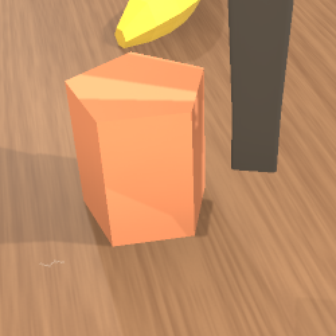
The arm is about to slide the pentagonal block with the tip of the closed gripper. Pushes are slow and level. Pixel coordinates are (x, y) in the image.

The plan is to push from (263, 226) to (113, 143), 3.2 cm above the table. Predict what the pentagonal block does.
It slides, and turns clockwise by about 20° (seen from above).
